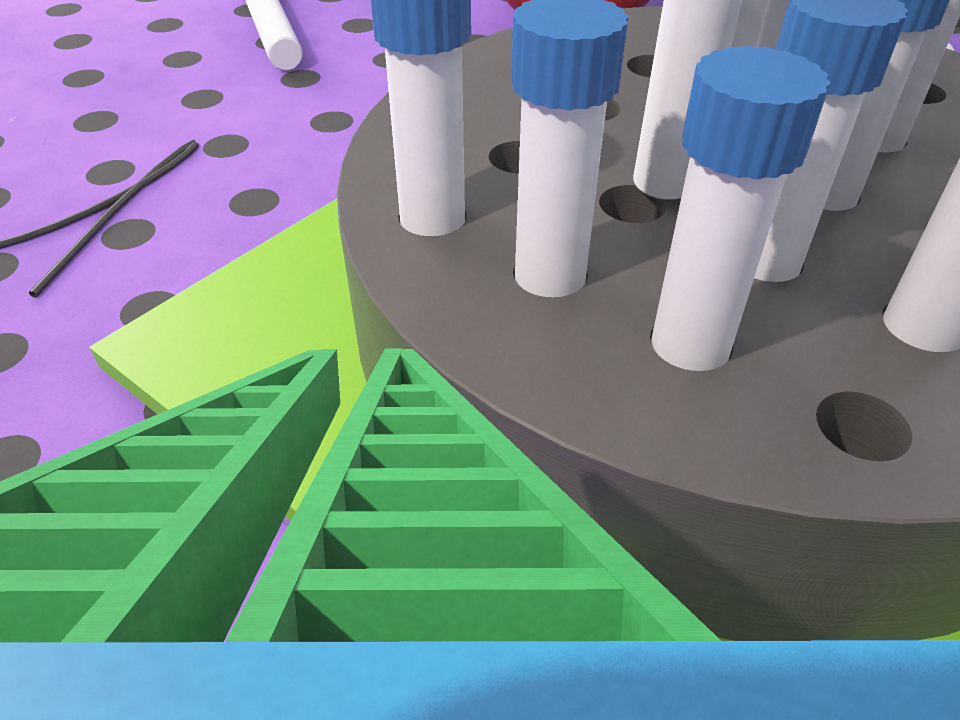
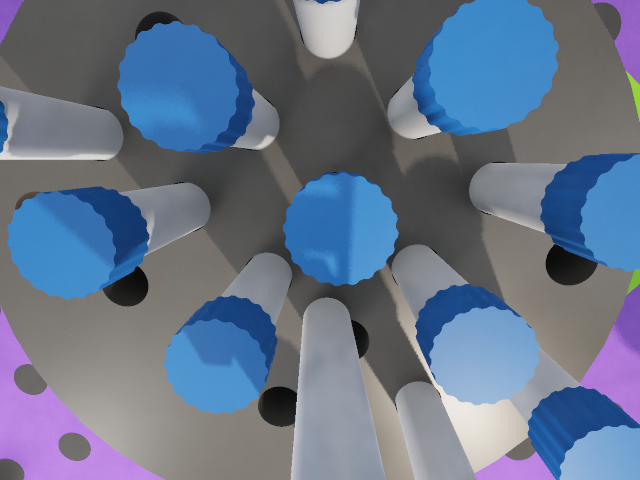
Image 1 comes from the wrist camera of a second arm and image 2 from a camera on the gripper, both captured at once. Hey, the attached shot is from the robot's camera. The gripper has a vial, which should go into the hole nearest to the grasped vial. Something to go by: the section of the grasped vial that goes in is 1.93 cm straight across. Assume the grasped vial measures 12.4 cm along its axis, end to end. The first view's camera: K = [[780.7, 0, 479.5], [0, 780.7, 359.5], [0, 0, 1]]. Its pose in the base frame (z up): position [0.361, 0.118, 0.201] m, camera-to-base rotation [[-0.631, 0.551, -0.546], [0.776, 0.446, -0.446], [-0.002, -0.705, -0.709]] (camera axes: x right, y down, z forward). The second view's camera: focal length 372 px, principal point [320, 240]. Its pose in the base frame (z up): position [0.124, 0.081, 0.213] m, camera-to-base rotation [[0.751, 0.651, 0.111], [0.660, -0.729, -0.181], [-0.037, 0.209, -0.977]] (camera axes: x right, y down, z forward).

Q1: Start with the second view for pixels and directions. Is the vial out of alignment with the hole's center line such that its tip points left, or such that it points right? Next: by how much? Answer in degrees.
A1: Left, 3°
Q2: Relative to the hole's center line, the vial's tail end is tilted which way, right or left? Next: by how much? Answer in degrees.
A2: Right, 3°
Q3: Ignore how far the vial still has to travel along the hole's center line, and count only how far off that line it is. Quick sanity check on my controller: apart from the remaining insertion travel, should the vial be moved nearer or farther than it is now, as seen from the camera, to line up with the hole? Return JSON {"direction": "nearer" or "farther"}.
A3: {"direction": "farther"}
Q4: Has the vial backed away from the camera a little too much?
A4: No
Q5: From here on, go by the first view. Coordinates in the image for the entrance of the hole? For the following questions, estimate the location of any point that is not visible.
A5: [632, 203]
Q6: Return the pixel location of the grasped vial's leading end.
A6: [664, 182]
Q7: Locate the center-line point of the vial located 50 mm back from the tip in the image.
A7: [698, 21]
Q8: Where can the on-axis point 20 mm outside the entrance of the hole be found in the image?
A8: [642, 143]
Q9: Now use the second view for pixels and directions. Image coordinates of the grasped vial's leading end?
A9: [326, 318]
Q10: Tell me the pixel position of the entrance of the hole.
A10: [345, 341]
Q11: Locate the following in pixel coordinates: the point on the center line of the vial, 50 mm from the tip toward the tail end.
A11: [331, 392]
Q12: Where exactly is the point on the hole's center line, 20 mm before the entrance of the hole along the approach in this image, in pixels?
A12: [346, 367]
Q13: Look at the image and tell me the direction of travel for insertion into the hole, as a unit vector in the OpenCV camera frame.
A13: [0.04, -0.21, 0.98]
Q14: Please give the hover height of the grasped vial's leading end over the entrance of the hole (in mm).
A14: 1.9 mm
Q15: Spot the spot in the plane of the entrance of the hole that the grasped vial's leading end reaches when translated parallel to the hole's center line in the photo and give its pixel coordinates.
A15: [326, 316]
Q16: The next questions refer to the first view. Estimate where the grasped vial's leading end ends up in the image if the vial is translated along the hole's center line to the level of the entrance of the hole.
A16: [663, 188]
